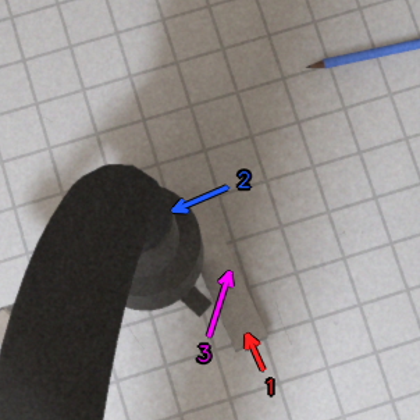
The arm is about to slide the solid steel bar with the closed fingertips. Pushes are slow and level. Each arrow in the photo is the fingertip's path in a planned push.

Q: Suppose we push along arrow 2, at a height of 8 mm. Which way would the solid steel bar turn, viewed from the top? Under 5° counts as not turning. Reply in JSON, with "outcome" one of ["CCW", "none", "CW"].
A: {"outcome": "CCW"}
